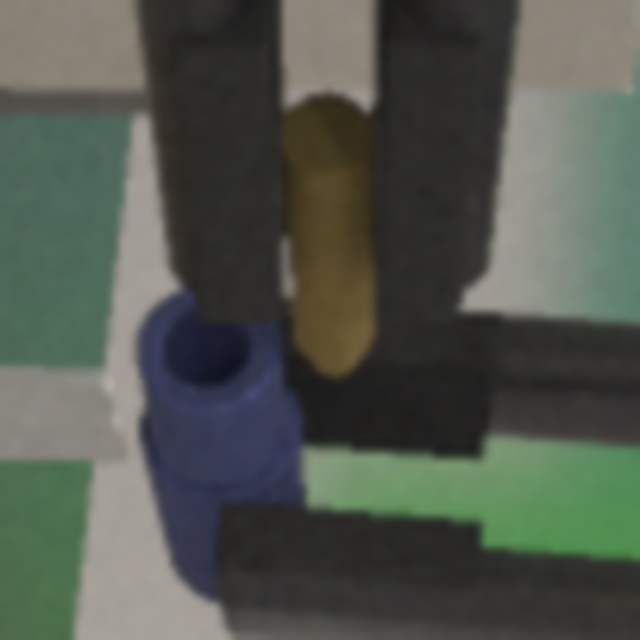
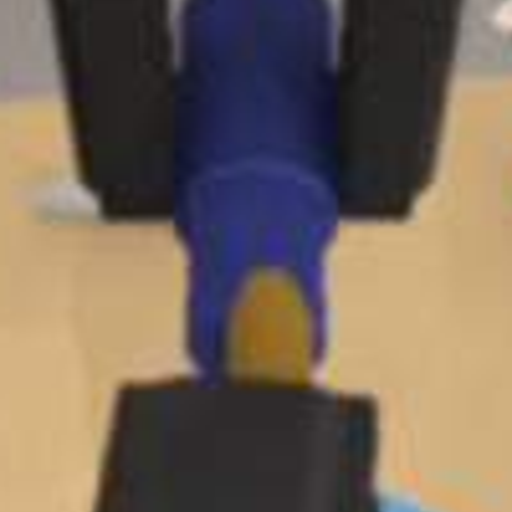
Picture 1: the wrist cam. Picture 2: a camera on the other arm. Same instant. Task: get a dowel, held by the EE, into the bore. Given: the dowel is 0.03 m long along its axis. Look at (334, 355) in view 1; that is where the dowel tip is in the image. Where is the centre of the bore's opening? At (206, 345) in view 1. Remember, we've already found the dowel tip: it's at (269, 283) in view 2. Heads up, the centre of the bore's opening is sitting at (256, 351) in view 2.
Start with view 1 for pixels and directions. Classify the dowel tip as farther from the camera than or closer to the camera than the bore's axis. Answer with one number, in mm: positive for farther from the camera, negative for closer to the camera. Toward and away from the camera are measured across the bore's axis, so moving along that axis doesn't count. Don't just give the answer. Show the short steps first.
View 1: leading end at (334, 355), bore at (206, 345)
View 2: leading end at (269, 283), bore at (256, 351)
Let g be the gap along the axis, d the offset away from view 1's camera, and s the offset to the right in view 1
s ≈ 11.5 mm
In view 1 it looks -2.5 mm out along the axis: 0.54 g + 0.84 d - 0.05 s = -2.5
In view 2 it looks -5.6 mm out along the axis: 0.81 g + 0.11 d - 0.57 s = -5.6
Solving: g = 1.6 mm, d = -3.3 mm
Final answer: -3.3

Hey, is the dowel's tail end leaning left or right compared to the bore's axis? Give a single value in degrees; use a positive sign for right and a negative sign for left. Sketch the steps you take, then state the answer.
Leading end at (334, 355)
20 mm back along its center line: (329, 214)
If it were straight, that would be at (330, 214)
The difference has a component of 0.6 px left
At about 12.79 px/mm, that's 0.6 / 12.79 = 0.0 mm
Its tail end leans asin(0.0 / 20) = 0° that way
Final answer: 0

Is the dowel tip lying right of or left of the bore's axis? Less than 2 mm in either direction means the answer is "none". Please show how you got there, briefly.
Leading end at (334, 355), bore at (206, 345)
Gap along the axis ≈ 1.7 mm
Pushed straight in, it lands at (335, 365)
Its miss has a component of 126.6 px right
Scale that way ≈ 11.04 px/mm
Offset = 126.6 / 11.04 = 11.5 mm
Final answer: Right

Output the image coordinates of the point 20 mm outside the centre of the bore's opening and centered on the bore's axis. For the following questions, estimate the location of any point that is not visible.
(183, 205)

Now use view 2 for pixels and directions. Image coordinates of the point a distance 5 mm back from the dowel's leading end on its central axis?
(269, 332)

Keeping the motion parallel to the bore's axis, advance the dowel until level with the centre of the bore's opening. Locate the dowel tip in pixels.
(269, 266)

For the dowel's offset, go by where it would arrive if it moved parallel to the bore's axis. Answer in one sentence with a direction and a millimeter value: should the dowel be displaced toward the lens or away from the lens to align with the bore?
It should be displaced 11.9 mm away from the lens.
